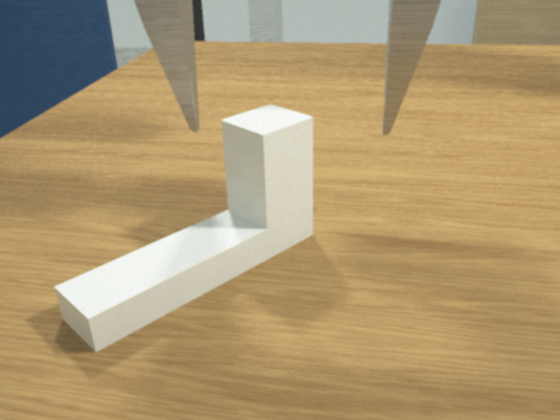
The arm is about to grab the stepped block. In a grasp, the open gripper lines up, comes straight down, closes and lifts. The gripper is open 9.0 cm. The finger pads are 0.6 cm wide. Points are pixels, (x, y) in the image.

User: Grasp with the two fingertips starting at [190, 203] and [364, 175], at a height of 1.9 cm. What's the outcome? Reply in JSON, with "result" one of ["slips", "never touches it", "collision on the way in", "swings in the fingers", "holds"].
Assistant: {"result": "holds"}
